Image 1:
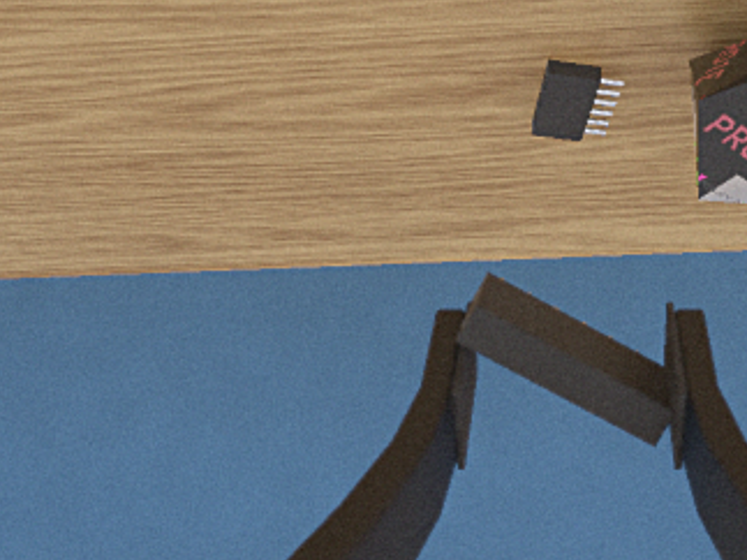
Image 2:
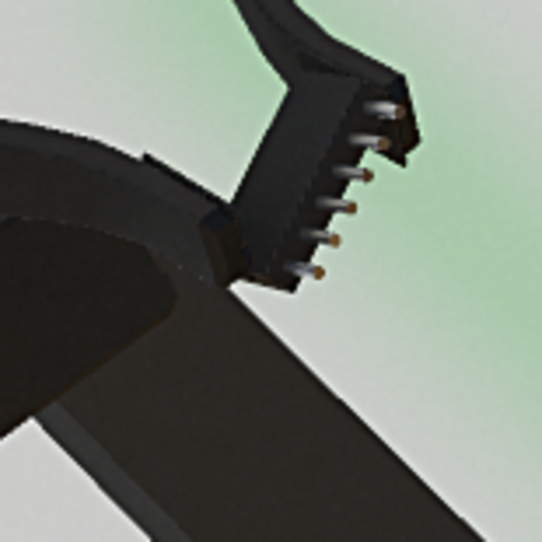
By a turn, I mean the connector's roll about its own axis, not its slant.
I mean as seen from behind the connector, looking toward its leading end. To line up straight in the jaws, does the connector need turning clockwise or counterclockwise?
counterclockwise
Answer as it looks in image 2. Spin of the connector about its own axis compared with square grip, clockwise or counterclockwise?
counterclockwise
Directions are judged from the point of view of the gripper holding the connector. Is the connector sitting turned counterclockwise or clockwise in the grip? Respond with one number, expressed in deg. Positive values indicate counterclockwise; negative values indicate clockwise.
-29
